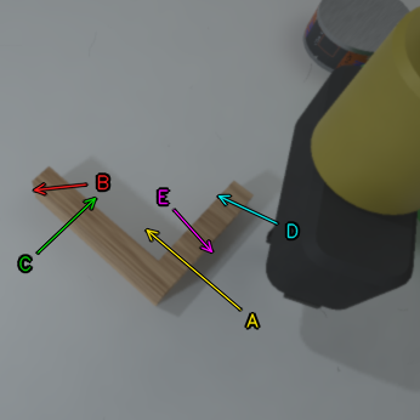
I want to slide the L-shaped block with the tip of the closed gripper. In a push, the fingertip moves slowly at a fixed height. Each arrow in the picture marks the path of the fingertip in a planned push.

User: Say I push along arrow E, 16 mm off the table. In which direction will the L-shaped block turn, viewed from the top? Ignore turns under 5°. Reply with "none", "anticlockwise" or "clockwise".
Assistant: clockwise
